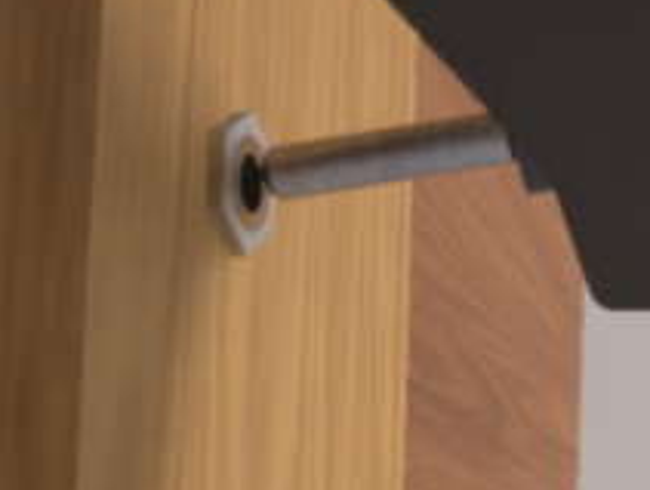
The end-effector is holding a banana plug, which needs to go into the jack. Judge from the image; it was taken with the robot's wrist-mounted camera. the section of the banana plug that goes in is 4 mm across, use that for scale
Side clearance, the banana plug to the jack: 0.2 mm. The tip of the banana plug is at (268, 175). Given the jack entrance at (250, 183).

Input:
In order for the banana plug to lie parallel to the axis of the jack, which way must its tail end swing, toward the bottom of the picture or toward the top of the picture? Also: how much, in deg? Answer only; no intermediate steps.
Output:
9° down
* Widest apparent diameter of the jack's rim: 62 px
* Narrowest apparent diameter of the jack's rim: 24 px
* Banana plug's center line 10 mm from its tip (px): (407, 152)
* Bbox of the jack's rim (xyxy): [238, 152, 262, 214]
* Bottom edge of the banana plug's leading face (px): (272, 194)
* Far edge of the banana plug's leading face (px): (273, 175)
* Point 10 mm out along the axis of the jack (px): (389, 183)
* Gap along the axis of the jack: 1.3 mm
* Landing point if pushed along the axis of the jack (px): (250, 175)
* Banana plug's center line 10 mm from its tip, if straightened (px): (406, 175)
